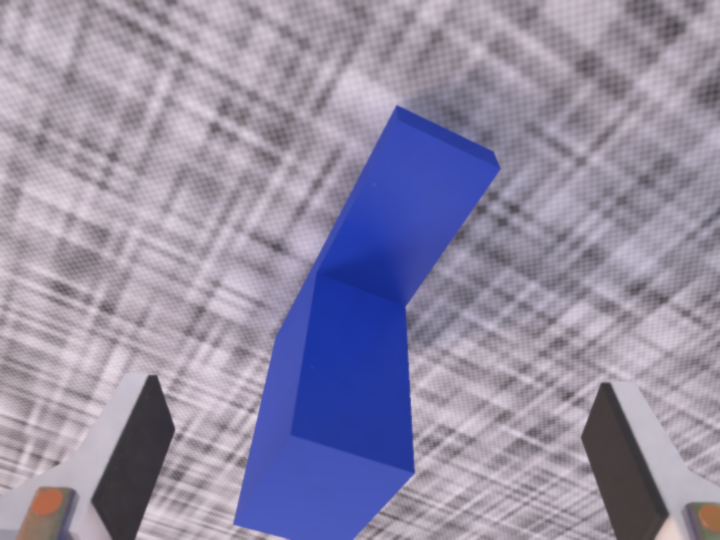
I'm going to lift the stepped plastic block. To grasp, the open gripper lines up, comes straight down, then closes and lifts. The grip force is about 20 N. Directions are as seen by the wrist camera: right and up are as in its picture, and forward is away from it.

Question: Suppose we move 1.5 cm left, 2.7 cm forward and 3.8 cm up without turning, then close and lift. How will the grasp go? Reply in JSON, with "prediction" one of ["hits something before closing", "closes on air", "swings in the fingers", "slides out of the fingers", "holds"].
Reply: {"prediction": "closes on air"}

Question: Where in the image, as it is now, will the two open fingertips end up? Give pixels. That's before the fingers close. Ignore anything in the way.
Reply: [147, 240] and [492, 243]

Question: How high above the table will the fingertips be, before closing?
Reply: 2.1 cm
